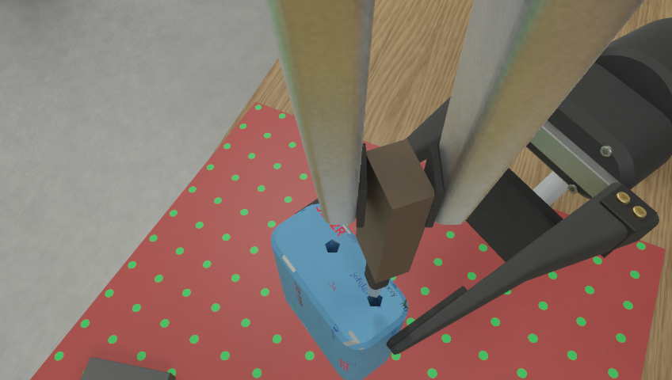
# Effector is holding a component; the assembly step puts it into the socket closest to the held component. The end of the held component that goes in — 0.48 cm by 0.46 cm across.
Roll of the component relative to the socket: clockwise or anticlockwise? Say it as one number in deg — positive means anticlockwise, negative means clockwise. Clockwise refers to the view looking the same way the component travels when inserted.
-16

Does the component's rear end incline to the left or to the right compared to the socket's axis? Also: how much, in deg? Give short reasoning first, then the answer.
Leading end at (373, 290)
50 mm back along its center line: (390, 216)
If it were straight, that would be at (388, 216)
The difference has a component of 1.7 px to the right
At about 4.49 px/mm, that's 1.7 / 4.49 = 0.4 mm
Its rear end leans asin(0.4 / 50) = 0° that way
So: 0°

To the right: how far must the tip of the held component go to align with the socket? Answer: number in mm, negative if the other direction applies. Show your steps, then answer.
Leading end at (373, 290), socket at (374, 299)
Gap along the axis ≈ 5.9 mm
Pushed straight in, it lands at (372, 296)
Its miss has a component of 3.1 px to the left
Scale that way ≈ 3.19 px/mm
Offset = 3.1 / 3.19 = 1.0 mm
So: 1.0

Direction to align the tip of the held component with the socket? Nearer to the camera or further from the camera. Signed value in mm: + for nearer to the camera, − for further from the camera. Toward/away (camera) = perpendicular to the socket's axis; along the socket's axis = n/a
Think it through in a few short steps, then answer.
Leading end at (373, 290), socket at (374, 299)
Gap along the axis ≈ 5.9 mm
Pushed straight in, it lands at (372, 296)
Its miss has a component of 2.4 px further from the camera
Scale that way ≈ 3.05 px/mm
Offset = 2.4 / 3.05 = 0.8 mm
So: 0.8

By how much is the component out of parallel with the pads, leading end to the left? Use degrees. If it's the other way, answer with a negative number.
1

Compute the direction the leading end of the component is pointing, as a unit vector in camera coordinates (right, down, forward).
[-0.01, 0.50, 0.87]
